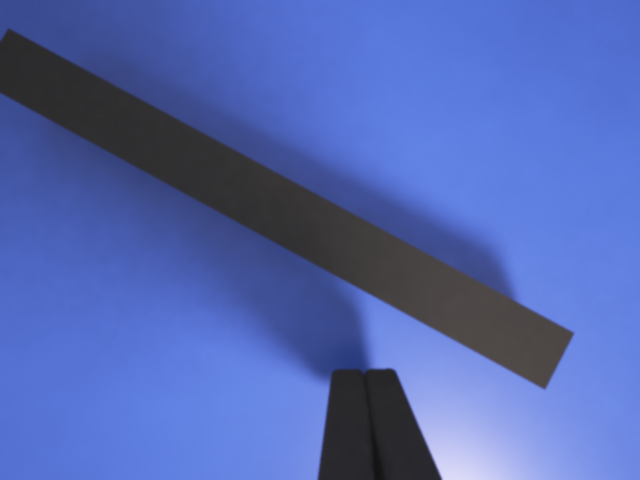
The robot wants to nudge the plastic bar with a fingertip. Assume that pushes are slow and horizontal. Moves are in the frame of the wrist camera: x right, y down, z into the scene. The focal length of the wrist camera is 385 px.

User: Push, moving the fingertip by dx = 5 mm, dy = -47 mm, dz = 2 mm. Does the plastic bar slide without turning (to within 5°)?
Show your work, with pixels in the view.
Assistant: The push goes from (363, 396) to (378, 236).
In the view, it goes mostly up.
The center of mass is at (275, 209).
The push's line passes right of the center of mass.
Pushing up, right of the center of mass, turns it counterclockwise.
Answer: No

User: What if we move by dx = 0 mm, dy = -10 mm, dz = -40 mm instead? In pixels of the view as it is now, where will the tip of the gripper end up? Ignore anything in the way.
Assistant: (387, 429)

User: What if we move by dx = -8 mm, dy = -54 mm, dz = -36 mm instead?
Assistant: (345, 199)

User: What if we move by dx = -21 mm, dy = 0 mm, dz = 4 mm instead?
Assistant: (291, 391)

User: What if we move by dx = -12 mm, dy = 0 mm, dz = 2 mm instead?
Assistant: (321, 393)

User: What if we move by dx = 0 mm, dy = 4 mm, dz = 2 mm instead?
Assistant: (362, 409)

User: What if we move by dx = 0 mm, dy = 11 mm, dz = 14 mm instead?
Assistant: (358, 414)
